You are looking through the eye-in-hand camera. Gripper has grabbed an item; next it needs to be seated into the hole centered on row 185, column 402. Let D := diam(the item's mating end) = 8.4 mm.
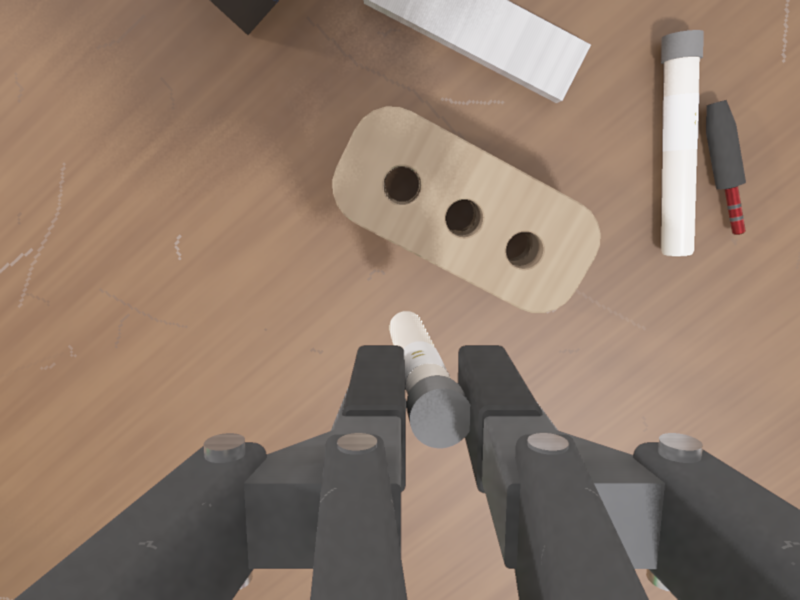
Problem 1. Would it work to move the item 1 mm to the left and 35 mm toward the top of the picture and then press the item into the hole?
Not yet. Tilt the item's back end 5 degrees to the left, pivoting on its tip. Then make that move, and guide it straight in.
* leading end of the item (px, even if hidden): (405,326)
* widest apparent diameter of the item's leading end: 30 px
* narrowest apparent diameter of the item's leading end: 29 px
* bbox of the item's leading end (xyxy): [390, 312, 420, 340]
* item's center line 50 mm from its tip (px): (434,399)
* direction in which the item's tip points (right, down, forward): [-0.09, -0.21, 0.97]
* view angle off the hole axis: 1 degree
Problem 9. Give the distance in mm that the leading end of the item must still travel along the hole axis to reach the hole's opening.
Unclear from nearly end-on: roughly 0 to 14 mm. A side view would settle it.
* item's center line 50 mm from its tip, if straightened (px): (408,399)
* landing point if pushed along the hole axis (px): (405,324)
